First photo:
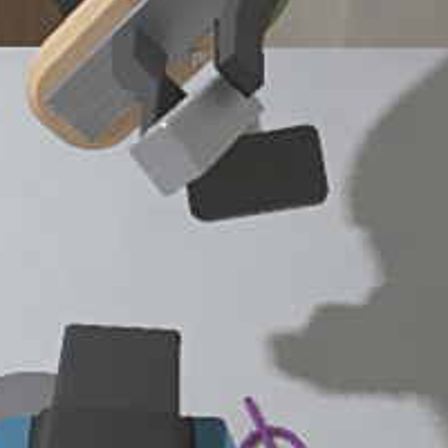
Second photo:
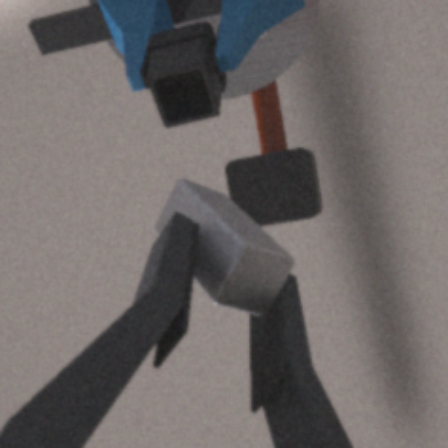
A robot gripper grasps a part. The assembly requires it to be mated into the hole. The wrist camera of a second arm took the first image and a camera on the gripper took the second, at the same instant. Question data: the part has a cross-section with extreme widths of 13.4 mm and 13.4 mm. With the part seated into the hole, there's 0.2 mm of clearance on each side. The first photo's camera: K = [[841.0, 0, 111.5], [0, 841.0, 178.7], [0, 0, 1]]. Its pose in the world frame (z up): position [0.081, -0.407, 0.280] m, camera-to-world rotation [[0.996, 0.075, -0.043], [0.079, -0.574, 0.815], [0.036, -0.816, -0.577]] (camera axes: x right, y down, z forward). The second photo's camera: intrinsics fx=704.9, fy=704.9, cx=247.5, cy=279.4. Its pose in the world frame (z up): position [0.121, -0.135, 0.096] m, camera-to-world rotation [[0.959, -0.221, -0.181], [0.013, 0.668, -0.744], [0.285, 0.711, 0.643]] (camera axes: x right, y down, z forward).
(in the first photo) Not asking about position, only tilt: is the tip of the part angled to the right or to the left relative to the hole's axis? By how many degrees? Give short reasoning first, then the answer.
Tip at (164, 161)
30 mm back along its center line: (226, 102)
If it were straight, that would be at (167, 91)
The difference has a component of 59.4 px to the right
At about 4.26 px/mm, that's 59.4 / 4.26 = 13.9 mm
Its back end leans asin(13.9 / 30) = 28° that way, so its tip points to the left
=> 28° left
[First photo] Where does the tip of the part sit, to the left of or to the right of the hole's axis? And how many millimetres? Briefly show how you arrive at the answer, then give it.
Tip at (164, 161), hole at (122, 365)
Gap along the axis ≈ 57.0 mm
Pushed straight in, it lands at (153, 368)
Its miss has a component of 31.4 px to the right
Scale that way ≈ 6.54 px/mm
Offset = 31.4 / 6.54 = 4.8 mm
=> 4.8 mm right
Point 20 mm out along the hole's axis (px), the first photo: (130, 277)
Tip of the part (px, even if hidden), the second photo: (189, 212)
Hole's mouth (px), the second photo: (183, 96)
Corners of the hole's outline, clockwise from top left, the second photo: (152, 80), (200, 68), (214, 112), (168, 123)
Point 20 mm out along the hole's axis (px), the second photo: (179, 132)
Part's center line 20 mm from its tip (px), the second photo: (229, 254)
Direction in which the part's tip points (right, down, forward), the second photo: [-0.46, -0.49, 0.74]
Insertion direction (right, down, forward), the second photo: [-0.01, -0.67, 0.75]
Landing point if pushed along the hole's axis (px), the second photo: (199, 91)
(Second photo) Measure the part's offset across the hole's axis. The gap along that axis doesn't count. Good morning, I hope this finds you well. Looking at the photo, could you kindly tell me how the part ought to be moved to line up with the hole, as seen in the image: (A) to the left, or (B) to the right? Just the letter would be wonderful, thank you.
A
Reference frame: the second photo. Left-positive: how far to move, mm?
4.3 mm
